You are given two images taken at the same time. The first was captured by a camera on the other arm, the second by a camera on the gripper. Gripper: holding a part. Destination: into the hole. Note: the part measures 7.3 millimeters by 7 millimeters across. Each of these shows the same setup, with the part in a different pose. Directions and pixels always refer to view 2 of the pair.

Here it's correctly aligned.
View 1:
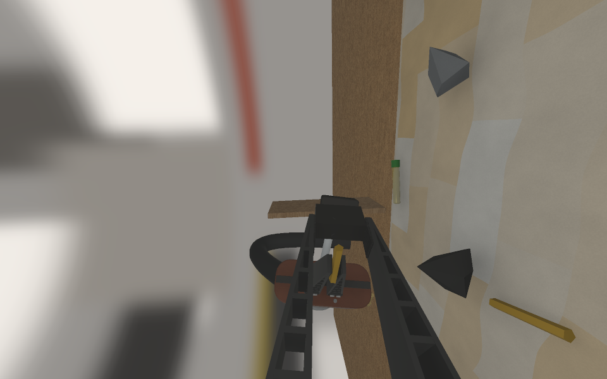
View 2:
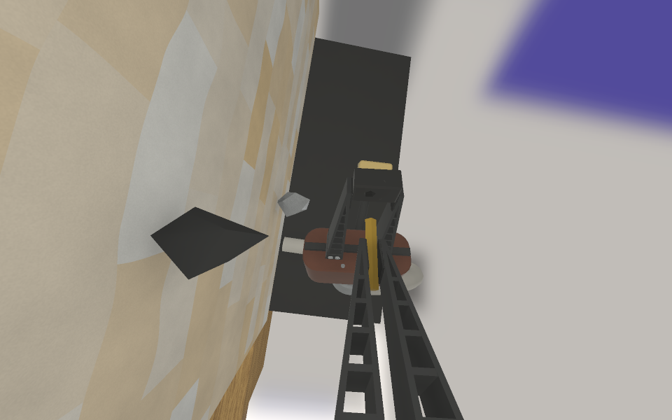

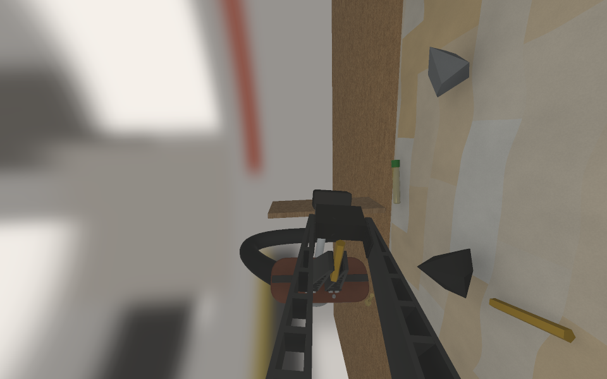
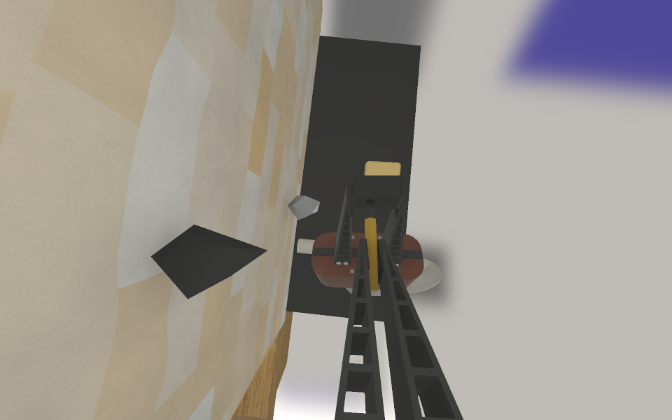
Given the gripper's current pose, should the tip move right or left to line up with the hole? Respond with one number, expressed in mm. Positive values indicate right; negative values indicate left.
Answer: 0.1

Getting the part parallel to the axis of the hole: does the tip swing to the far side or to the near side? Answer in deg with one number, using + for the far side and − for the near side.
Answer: 2.0

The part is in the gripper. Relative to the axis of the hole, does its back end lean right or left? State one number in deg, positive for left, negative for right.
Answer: -0.1
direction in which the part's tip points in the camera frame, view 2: [0.04, -0.91, 0.42]

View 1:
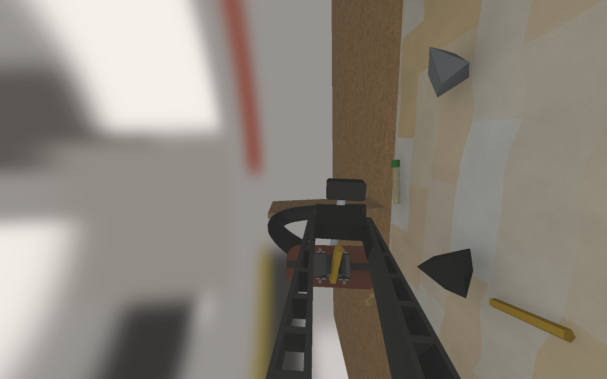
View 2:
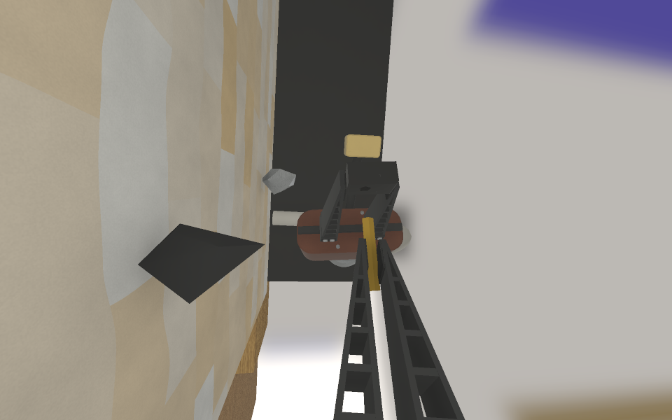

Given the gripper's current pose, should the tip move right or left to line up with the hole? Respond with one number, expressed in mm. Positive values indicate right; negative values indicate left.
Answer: 0.1

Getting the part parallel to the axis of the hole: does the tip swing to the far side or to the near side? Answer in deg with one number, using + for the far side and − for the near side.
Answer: 0.0

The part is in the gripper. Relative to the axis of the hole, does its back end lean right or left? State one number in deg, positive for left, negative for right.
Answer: 0.0
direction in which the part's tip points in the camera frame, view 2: [-0.04, -0.95, 0.30]

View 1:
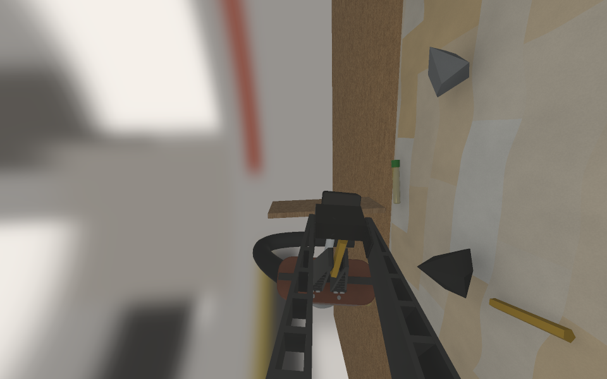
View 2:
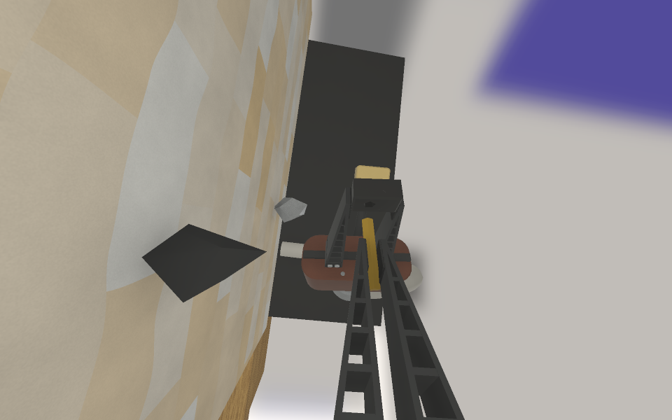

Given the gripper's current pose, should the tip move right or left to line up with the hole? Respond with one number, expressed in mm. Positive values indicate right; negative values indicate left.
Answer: 2.0

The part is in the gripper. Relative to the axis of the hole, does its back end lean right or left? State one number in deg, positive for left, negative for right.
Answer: -2.7
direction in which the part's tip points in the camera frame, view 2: [-0.02, -0.88, 0.47]

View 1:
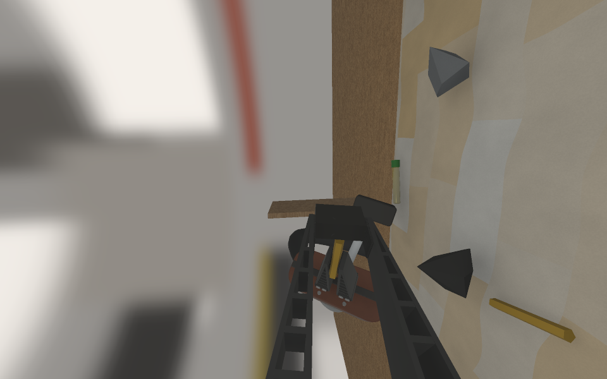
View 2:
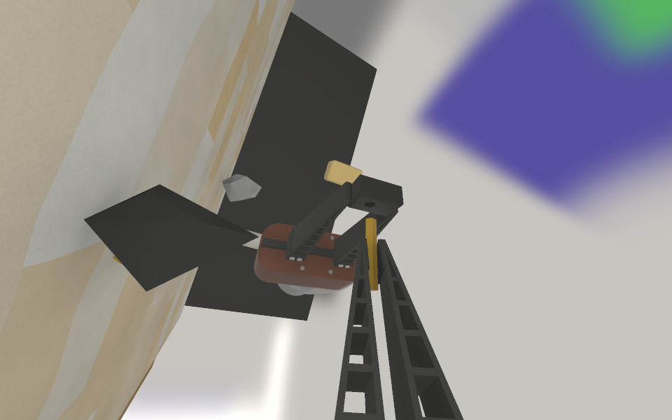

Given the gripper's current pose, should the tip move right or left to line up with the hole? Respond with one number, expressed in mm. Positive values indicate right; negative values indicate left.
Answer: -0.3

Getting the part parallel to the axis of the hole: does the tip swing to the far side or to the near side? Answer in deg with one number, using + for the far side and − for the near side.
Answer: 0.7

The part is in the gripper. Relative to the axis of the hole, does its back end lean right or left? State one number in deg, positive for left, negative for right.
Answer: 0.2
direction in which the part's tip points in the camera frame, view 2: [0.06, -0.89, 0.45]
